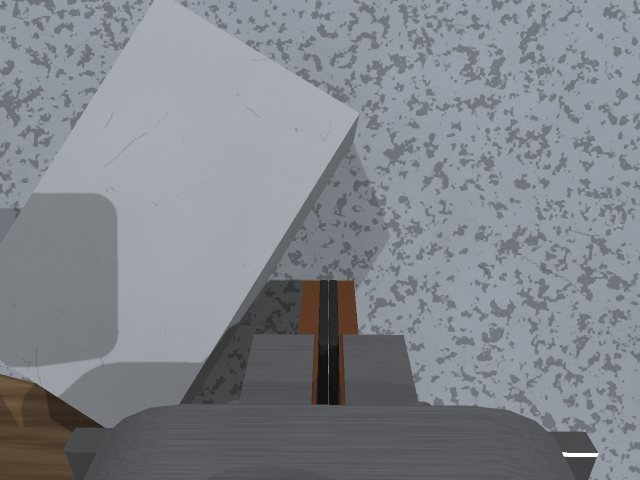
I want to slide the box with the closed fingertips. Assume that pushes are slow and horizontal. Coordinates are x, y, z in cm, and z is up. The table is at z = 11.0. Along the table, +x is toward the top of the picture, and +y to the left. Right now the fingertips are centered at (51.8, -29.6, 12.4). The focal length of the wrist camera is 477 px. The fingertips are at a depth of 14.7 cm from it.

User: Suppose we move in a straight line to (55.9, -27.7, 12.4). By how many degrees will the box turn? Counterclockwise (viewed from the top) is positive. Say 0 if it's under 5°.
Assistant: 21
